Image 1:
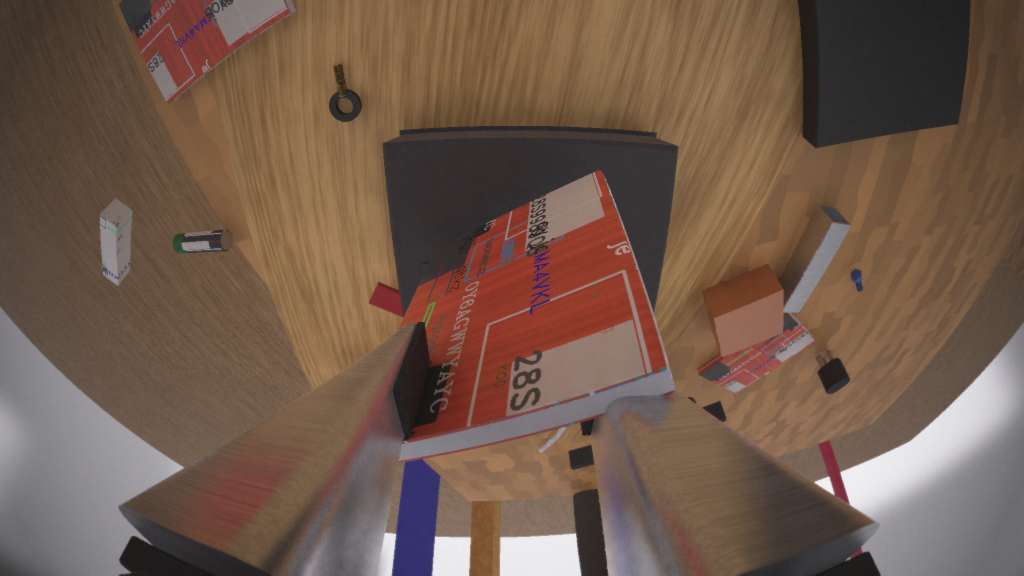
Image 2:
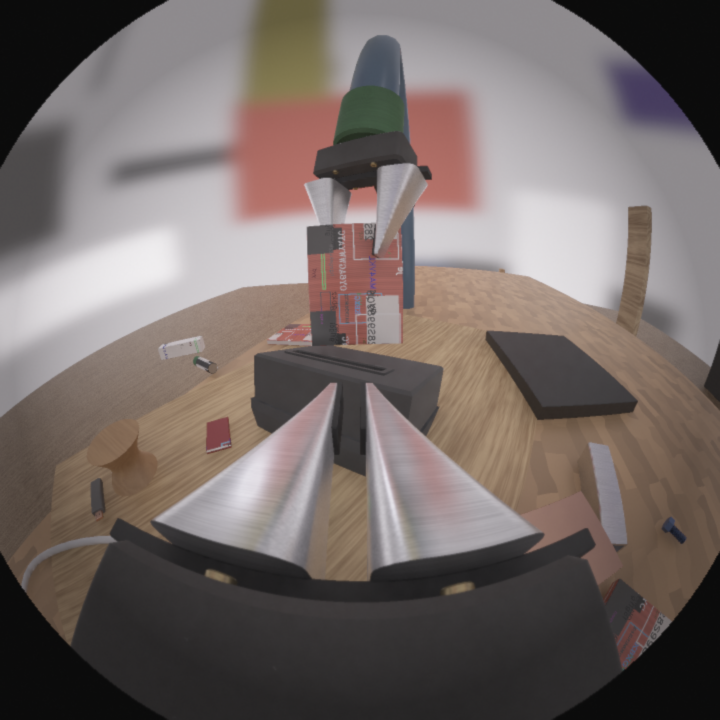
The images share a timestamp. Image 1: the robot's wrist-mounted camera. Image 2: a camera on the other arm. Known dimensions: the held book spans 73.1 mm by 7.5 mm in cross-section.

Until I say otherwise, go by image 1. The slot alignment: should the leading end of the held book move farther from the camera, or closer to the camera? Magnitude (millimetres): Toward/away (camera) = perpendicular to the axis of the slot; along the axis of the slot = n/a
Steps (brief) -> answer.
Image 1: leading end at [517, 218], slot at [517, 282]
Image 2: leading end at [357, 343], slot at [334, 359]
Let g be the gap along the axis, d the offset away from image 1's camera, and s the offset to the right in image 1
s ≈ 0.2 mm
In image 1 it looks -24.3 mm out along the axis: 0.45 g + 0.89 d = -24.3
In image 2 it looks 13.7 mm out along the axis: 0.98 g - 0.17 d - 0.11 s = 13.7
Solving: g = 8.5 mm, d = -31.6 mm
Answer: farther, 31.6 mm
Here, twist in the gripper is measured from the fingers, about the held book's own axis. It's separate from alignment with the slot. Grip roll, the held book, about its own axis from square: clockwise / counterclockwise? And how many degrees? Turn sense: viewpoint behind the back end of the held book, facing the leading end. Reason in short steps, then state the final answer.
Across its leading end, its midline runs from [440, 256] to [604, 177]
Square in the fingers, that would run from [424, 216] to [612, 222]
So it's rolled about 29° counterclockwise
Answer: counterclockwise, 29°
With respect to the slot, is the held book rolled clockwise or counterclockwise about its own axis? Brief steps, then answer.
Across its leading end, its midline runs from [440, 256] to [604, 177]
Matched to the slot, that would run from [424, 216] to [612, 222]
So it's rolled about 29° counterclockwise
Answer: counterclockwise
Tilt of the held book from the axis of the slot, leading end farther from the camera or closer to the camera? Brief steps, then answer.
If it were straight, the held book would be seen about 18° from end-on
It's seen about 25° from end-on
Its back end leans 25 - 18 = 7° farther from the camera, so its leading end points closer to the camera
Answer: closer
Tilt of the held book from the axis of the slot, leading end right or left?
right
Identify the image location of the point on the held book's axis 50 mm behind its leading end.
[504, 295]
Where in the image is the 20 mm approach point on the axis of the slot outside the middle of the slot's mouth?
[518, 305]
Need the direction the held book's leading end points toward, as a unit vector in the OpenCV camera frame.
[0.08, -0.57, 0.82]
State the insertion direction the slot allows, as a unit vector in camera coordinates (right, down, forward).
[0.00, -0.46, 0.89]
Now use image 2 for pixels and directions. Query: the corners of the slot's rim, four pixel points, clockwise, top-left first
[291, 351], [299, 350], [386, 368], [380, 370]
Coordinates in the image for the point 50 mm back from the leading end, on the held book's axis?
[355, 280]
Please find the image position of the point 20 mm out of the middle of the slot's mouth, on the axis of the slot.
[337, 330]
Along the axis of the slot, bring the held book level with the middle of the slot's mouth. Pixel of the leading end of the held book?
[356, 354]
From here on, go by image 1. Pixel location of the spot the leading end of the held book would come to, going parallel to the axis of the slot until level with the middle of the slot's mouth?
[516, 211]
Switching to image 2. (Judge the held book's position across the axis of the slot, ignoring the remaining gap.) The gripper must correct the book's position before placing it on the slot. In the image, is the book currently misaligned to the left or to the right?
To the right
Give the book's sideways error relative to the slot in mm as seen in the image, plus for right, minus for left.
+15.8 mm
